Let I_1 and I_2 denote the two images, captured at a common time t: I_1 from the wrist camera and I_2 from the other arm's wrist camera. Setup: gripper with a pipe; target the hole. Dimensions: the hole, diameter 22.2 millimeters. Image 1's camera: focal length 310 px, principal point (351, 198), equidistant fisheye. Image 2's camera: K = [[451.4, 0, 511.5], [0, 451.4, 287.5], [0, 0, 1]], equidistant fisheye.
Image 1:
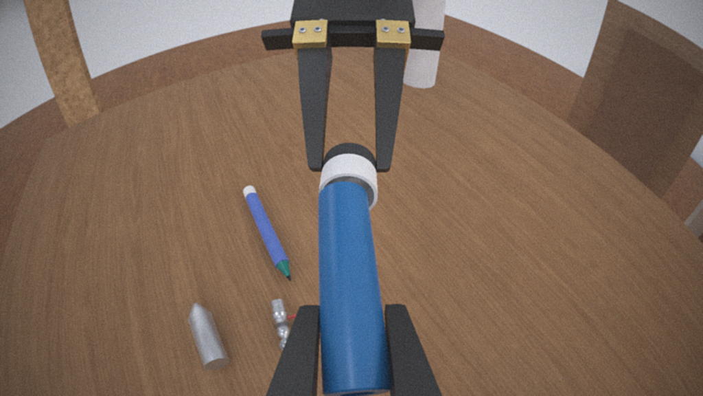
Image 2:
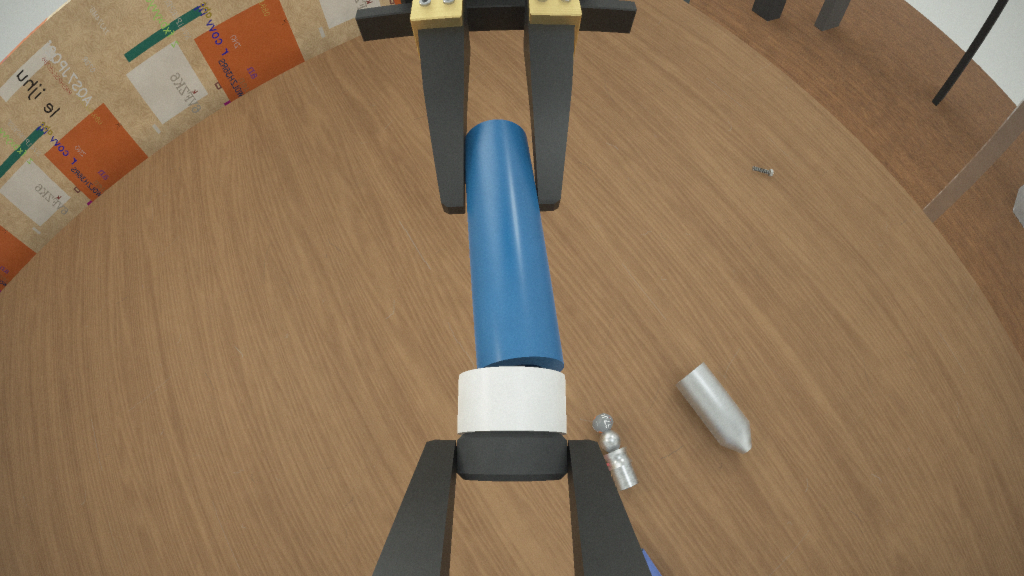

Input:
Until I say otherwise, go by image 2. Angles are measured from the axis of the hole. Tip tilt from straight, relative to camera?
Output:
5° toward the camera.

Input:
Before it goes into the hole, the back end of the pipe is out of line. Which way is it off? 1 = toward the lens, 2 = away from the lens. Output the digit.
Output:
2

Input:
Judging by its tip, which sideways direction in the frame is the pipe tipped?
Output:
Right

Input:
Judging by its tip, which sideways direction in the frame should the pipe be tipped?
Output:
Left

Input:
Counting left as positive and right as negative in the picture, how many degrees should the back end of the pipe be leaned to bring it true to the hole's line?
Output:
-6°

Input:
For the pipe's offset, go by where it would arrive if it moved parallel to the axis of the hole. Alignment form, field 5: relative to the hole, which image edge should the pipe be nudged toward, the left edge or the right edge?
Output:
Left edge

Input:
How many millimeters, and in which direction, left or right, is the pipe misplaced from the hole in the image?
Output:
2.1 mm, right

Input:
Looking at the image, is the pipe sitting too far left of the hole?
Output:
No
